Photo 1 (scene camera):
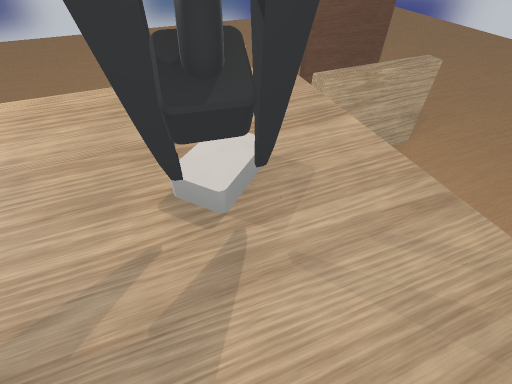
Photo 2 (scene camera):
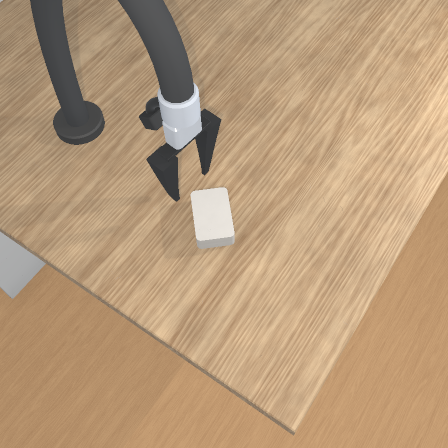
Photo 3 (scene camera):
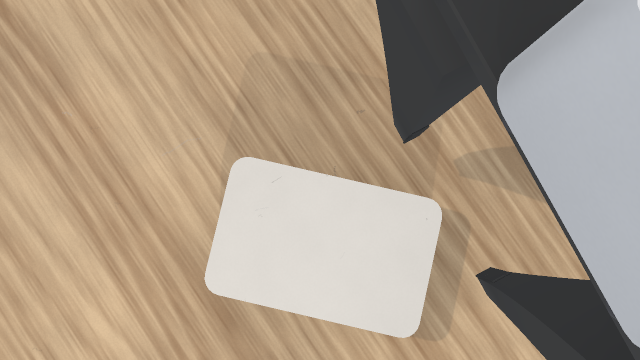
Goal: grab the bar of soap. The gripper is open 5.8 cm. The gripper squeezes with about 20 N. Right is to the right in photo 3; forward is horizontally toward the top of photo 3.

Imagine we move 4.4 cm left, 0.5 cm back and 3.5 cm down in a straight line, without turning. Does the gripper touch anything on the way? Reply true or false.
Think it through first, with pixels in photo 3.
Path of the gripper's tip: (446, 204) to (333, 217)
Height above the table: 4.7 cm to 1.2 cm
After 3.2 cm, a finger hits the bar of soap at (402, 277).
Answer: true
